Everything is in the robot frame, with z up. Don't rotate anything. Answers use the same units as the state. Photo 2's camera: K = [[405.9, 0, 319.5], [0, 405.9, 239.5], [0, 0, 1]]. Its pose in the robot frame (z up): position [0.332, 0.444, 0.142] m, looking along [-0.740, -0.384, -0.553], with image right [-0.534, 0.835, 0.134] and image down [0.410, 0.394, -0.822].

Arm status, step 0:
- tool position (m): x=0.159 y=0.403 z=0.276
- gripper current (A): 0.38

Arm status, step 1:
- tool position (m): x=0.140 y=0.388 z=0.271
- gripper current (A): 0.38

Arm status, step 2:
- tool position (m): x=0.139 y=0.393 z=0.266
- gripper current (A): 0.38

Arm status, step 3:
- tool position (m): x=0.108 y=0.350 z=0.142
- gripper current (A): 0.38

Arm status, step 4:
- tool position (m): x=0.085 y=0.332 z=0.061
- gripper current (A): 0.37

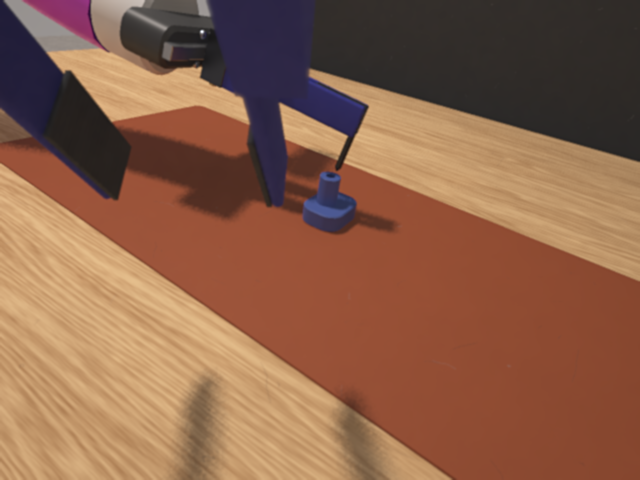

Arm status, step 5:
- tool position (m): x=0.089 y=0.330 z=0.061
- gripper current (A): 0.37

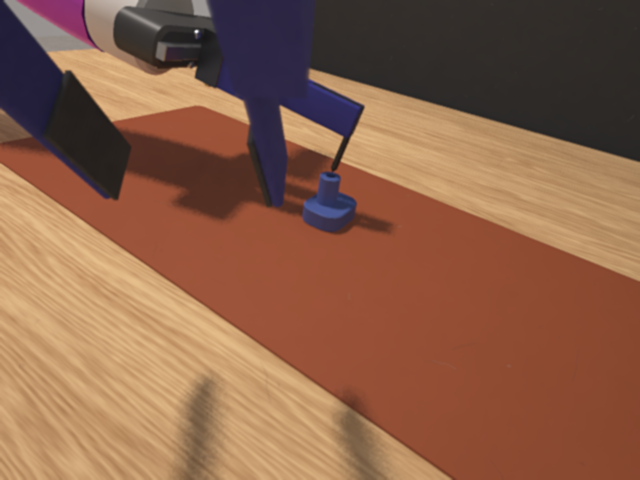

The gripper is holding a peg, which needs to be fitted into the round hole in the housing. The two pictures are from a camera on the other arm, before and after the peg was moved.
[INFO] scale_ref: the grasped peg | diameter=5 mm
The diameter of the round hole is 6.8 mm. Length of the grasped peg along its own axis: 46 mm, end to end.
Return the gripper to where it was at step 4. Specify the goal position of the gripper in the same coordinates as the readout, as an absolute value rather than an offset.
x=0.085 y=0.332 z=0.061

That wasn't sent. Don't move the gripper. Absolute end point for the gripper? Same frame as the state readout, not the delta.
x=0.089 y=0.330 z=0.061
